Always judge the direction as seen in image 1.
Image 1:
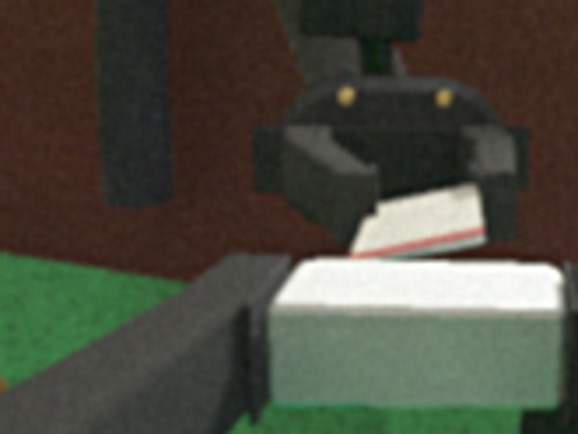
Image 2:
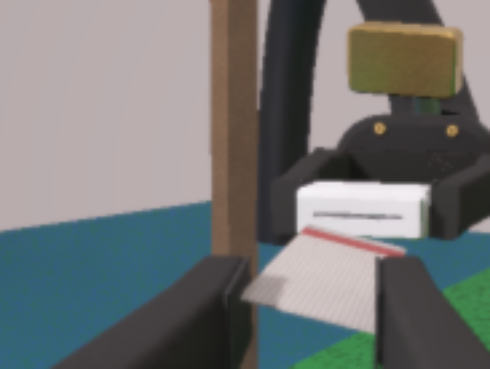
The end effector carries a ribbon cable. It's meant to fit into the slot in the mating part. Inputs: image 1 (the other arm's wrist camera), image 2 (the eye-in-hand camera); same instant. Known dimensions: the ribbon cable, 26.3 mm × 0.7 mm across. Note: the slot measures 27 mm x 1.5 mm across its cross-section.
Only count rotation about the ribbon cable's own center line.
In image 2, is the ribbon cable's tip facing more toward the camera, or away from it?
away
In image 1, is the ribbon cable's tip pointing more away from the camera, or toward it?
toward
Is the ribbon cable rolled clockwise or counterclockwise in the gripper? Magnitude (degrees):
counterclockwise, 12.7°
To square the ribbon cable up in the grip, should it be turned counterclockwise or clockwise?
clockwise
